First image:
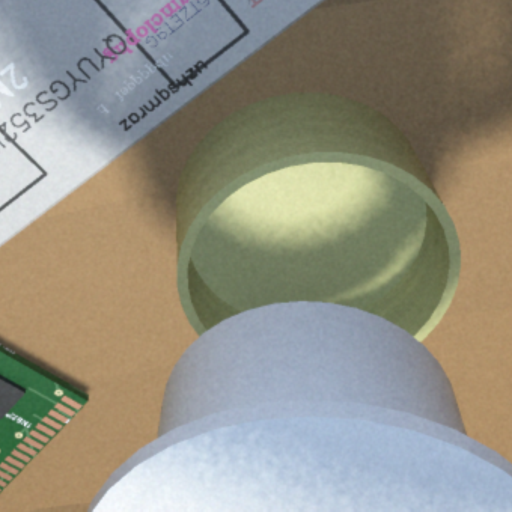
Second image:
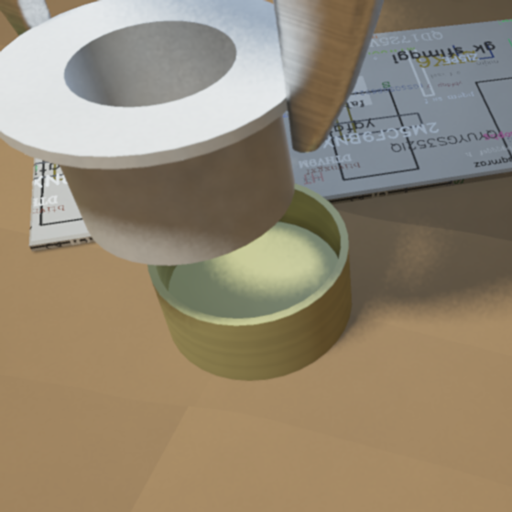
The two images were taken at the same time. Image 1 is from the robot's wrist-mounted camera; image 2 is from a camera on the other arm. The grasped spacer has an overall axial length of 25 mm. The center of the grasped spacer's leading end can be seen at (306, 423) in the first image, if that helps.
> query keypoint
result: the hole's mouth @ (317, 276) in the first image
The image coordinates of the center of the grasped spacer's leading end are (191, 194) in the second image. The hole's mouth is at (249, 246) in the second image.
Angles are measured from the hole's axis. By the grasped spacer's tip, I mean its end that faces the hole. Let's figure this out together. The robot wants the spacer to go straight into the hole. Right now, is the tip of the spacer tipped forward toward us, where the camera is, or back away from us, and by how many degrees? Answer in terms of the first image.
Back away from us, 4 degrees.
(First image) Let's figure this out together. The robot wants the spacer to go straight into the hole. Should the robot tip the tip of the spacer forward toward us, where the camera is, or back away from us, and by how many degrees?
Forward toward us, 4 degrees.
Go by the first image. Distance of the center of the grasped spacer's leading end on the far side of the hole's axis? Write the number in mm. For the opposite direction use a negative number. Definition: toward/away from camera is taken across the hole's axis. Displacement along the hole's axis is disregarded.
6
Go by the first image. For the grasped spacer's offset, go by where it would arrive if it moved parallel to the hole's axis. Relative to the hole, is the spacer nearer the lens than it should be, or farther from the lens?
Farther
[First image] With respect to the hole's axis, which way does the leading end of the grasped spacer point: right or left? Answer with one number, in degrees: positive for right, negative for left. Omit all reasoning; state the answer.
5
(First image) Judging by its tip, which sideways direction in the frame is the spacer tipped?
Right
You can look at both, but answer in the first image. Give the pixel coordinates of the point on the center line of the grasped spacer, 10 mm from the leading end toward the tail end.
(310, 489)
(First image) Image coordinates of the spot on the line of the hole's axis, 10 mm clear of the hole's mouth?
(329, 324)
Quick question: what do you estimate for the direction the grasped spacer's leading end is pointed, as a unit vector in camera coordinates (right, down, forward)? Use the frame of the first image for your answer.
[0.13, -0.41, 0.90]
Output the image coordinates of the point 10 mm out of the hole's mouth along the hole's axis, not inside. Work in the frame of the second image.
(242, 209)
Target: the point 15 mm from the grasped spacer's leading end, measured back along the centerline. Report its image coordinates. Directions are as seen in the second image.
(169, 118)
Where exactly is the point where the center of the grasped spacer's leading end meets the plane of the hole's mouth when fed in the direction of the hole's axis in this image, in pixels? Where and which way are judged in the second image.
(210, 266)
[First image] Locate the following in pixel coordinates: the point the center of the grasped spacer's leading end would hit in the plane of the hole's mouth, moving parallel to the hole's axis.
(286, 320)
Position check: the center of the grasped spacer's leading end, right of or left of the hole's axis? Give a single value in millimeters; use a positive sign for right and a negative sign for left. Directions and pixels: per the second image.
-8
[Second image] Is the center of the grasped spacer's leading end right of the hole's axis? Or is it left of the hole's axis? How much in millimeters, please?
8 mm left
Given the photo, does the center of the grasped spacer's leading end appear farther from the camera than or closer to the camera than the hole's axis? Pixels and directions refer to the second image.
closer
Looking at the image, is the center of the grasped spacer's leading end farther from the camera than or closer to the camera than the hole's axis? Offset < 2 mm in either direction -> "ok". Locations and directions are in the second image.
closer
